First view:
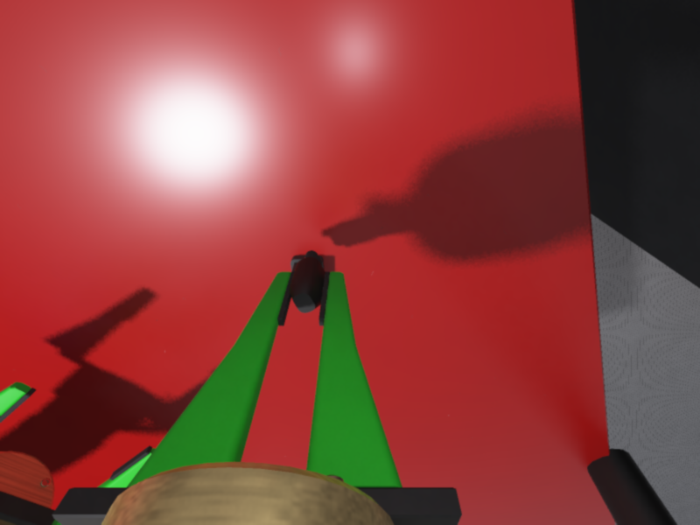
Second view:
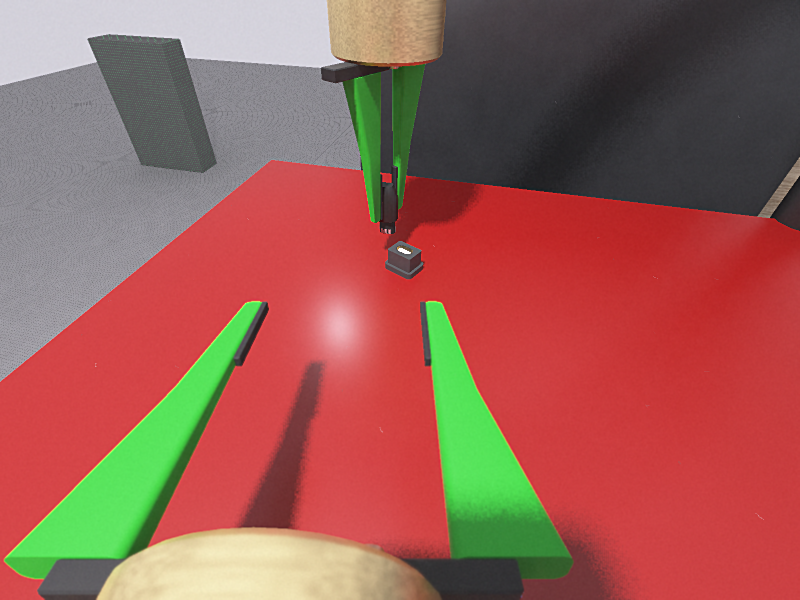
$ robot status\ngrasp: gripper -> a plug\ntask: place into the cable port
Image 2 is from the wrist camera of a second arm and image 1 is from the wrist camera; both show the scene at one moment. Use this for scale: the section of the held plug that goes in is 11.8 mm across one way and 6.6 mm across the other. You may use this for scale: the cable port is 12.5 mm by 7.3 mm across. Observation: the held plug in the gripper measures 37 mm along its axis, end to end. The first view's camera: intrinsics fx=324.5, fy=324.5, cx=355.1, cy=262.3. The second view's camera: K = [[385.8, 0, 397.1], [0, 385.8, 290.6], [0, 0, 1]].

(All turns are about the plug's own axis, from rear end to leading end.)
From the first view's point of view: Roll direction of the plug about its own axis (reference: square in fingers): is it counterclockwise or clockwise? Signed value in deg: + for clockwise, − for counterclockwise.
-23

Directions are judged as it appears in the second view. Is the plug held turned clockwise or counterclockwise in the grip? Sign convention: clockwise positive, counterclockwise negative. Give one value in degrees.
-23
